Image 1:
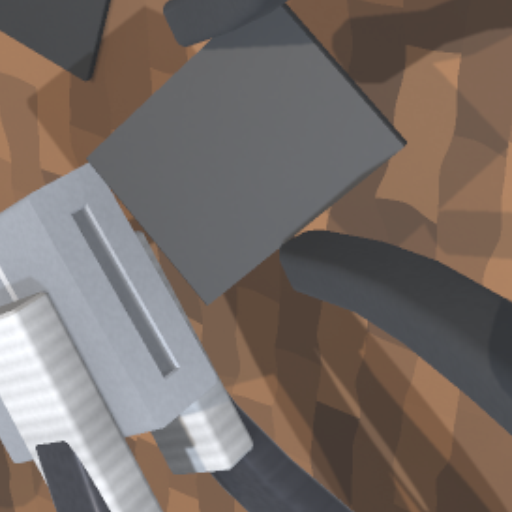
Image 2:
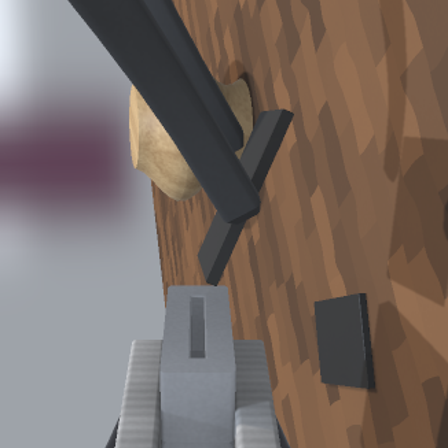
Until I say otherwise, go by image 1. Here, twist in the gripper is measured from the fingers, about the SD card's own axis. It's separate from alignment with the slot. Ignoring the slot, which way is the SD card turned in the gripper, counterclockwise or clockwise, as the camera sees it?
It's turned clockwise in the gripper.
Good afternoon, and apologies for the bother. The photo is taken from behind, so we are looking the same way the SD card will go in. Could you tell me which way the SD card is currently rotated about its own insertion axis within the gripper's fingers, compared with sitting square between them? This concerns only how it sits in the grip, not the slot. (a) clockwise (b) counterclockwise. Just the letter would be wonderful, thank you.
a
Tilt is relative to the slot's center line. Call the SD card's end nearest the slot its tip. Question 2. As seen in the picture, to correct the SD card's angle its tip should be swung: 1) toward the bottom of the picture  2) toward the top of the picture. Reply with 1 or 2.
2
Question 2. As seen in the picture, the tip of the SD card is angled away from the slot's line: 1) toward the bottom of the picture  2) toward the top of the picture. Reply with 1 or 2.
1
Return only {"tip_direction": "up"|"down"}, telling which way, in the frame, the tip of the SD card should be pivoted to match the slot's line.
{"tip_direction": "up"}
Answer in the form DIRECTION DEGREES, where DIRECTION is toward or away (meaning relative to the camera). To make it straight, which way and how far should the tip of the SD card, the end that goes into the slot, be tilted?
away 23
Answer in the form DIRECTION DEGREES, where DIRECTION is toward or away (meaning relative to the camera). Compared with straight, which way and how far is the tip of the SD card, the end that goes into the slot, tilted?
toward 23
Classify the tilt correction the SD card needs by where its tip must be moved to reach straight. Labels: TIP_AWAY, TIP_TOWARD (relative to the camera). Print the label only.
TIP_AWAY
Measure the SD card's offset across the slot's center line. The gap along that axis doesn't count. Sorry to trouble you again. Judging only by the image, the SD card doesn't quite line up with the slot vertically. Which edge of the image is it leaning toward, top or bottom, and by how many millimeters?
Top, 5.9 mm
